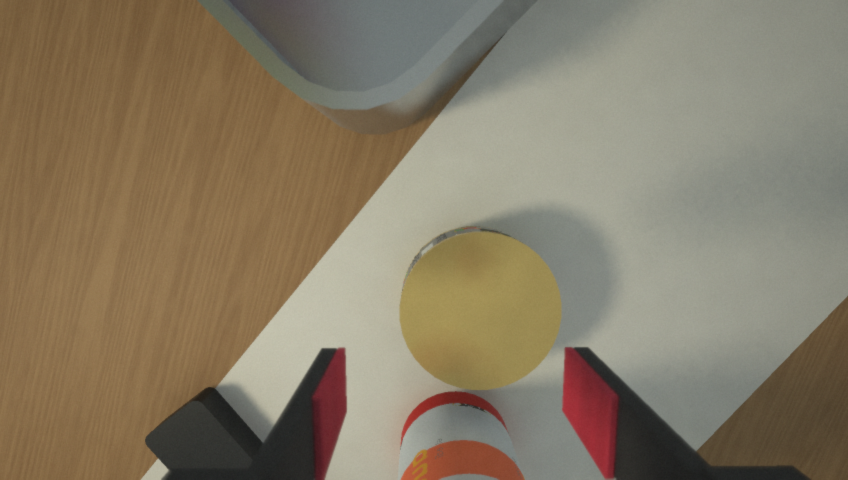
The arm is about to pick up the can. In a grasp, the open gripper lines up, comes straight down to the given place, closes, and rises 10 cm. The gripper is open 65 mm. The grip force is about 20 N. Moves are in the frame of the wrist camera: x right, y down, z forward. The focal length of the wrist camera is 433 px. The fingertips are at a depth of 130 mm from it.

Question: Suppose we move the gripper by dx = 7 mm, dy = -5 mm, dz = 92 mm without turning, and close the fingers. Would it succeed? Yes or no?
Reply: No
